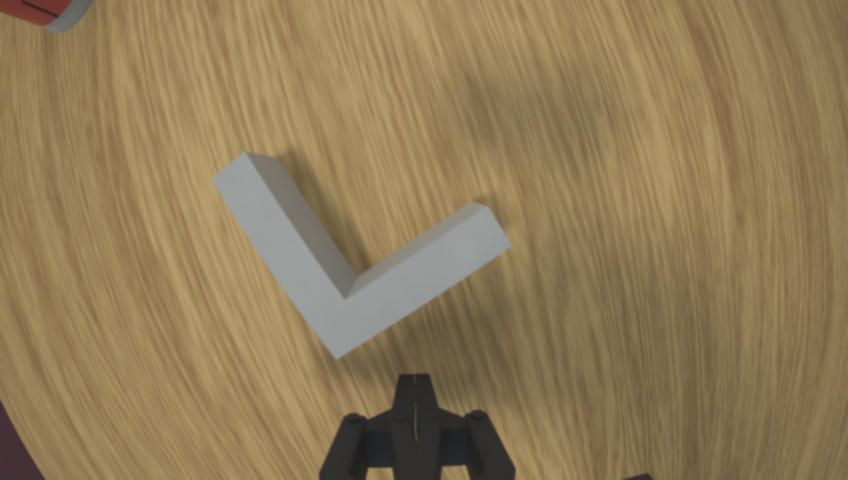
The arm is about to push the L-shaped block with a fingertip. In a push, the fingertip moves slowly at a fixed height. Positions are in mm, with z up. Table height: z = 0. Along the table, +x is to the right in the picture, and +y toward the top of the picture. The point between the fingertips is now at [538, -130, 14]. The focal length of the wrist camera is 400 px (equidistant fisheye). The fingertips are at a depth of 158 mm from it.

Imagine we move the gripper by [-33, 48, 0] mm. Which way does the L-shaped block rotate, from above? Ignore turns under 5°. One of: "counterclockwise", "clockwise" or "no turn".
clockwise

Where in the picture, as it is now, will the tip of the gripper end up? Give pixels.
[329, 279]

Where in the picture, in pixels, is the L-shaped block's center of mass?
[353, 255]

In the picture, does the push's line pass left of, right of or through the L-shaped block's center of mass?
Left of it

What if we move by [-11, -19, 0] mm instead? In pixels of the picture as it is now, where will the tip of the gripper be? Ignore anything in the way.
[390, 427]

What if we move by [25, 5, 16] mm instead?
[480, 397]
